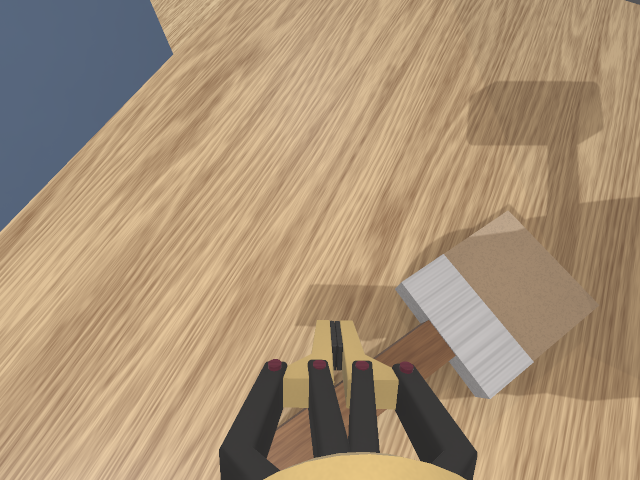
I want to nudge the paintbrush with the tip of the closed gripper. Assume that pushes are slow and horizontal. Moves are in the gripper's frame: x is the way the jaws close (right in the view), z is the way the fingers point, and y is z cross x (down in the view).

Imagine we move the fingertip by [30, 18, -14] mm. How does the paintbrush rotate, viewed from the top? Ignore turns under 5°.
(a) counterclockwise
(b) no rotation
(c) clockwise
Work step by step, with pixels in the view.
The push goes from [334, 331] to [403, 388].
In the view, it goes mostly right.
The center of mass is at [452, 327].
The push's line passes below the center of mass.
Pushing right, below the center of mass, turns it counterclockwise.
Answer: a

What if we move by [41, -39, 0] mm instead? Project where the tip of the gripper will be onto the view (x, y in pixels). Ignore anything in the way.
[435, 250]

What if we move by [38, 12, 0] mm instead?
[414, 356]
